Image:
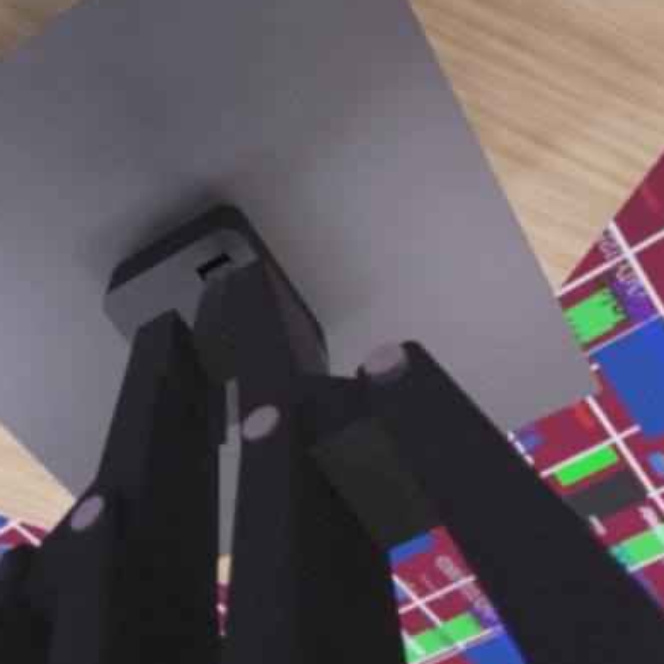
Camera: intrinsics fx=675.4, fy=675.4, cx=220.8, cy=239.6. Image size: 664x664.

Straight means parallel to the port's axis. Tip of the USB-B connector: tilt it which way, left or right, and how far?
3° to the left

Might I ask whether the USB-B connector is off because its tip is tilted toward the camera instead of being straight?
No

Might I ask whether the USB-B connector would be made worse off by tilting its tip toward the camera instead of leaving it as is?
No

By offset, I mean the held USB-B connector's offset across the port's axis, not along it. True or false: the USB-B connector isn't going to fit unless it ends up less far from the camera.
False

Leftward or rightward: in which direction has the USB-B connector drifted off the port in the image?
Rightward

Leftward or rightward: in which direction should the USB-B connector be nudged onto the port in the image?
Leftward

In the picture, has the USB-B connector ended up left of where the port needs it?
No
